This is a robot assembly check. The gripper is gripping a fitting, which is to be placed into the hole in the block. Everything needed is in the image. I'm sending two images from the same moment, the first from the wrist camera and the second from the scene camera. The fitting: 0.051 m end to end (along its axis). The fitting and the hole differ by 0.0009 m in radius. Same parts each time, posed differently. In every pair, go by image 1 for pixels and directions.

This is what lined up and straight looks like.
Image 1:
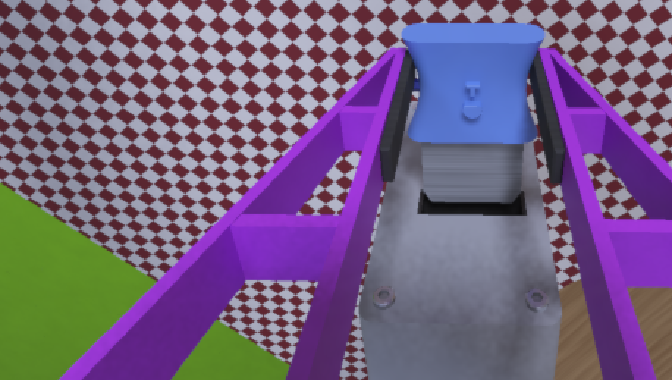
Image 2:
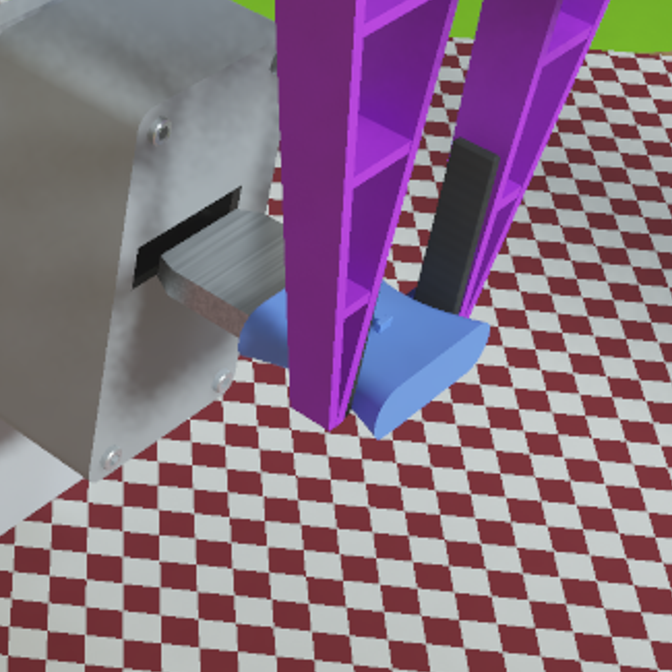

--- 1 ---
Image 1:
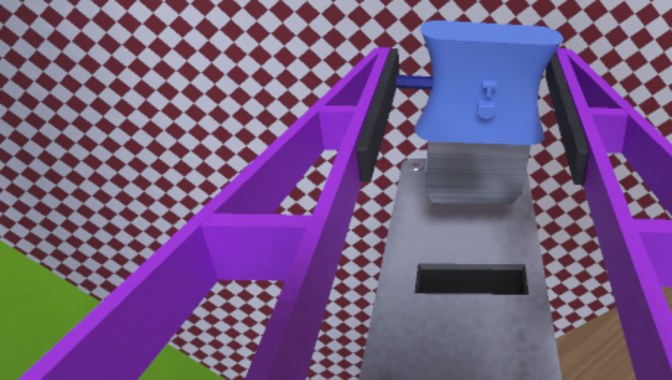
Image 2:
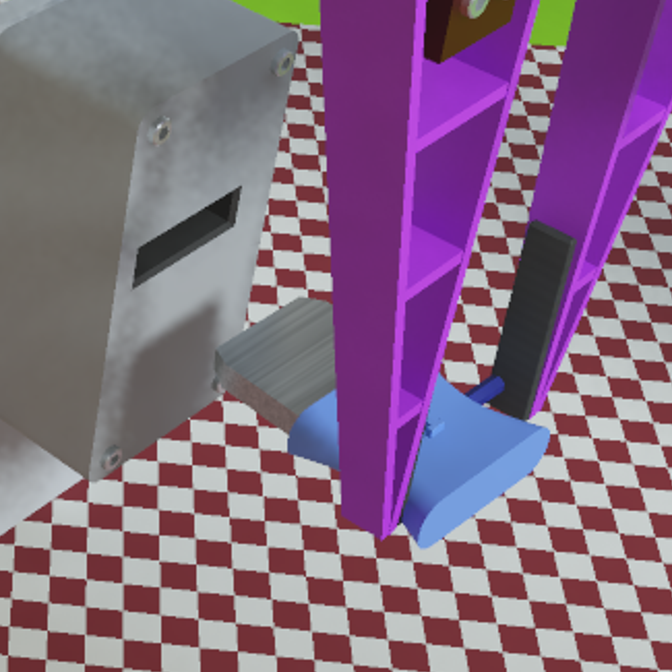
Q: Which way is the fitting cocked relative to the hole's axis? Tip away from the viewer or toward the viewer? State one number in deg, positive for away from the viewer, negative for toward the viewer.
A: 1
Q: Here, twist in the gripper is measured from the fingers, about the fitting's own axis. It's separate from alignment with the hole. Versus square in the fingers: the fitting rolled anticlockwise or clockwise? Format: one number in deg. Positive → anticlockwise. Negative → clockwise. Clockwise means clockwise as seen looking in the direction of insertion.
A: 5
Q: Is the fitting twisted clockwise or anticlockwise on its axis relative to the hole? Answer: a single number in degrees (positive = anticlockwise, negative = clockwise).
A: 4

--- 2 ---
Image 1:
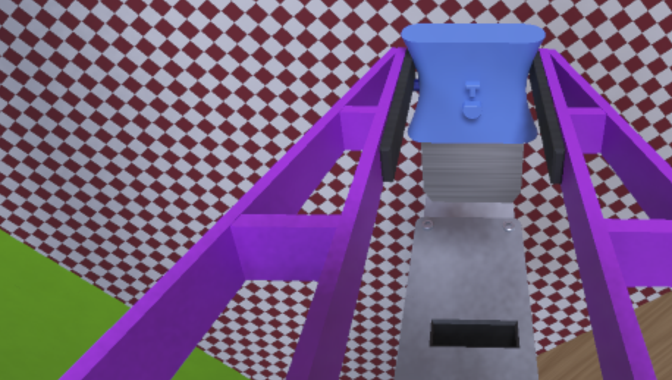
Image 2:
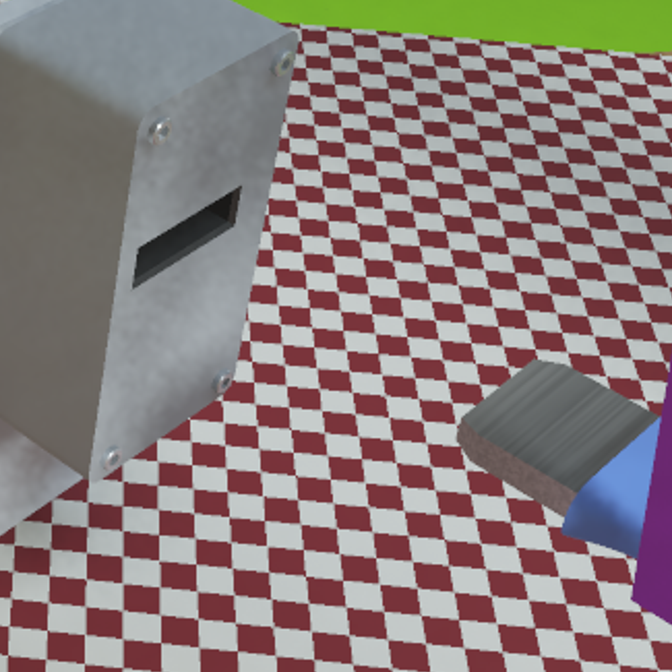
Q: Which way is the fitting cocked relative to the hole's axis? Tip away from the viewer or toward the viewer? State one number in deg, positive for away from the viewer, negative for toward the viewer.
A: 0
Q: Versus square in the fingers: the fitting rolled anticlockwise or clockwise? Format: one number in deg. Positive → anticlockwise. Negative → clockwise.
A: 0
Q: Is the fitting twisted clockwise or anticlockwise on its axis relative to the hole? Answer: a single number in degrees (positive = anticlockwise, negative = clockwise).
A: 0
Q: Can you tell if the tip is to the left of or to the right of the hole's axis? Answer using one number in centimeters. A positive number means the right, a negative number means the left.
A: -0.11

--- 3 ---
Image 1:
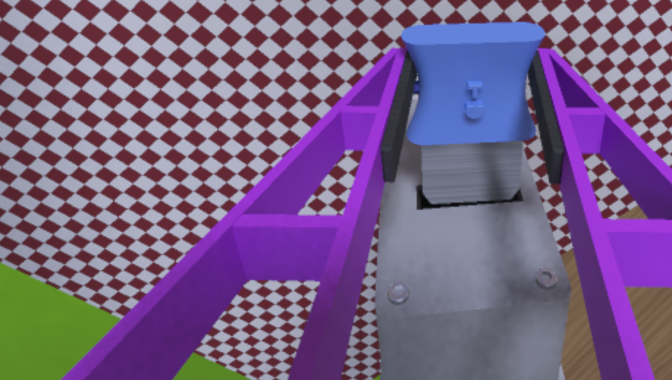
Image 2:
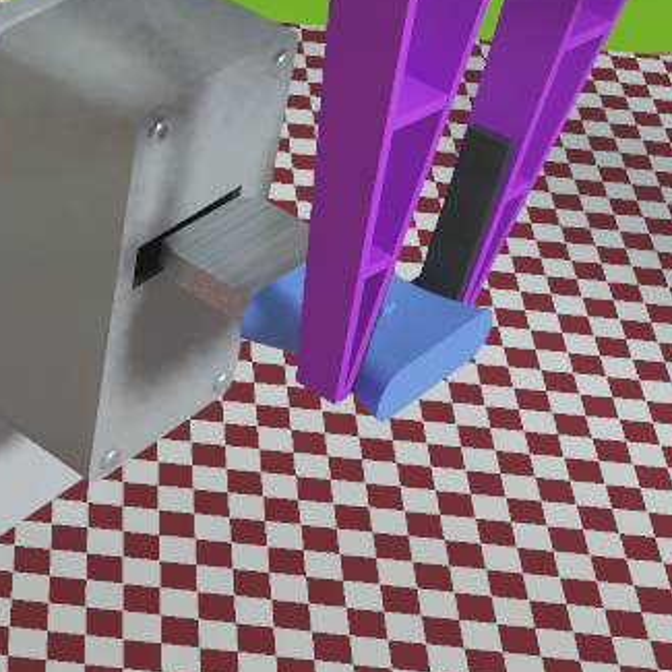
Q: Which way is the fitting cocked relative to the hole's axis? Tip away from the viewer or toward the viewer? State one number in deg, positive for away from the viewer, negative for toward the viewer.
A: 0
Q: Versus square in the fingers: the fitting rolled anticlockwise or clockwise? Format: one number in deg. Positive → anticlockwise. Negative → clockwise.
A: 6
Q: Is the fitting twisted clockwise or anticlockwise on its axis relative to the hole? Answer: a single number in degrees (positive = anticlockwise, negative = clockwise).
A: -2
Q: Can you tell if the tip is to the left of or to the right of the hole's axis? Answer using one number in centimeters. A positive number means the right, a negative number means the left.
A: 0.04
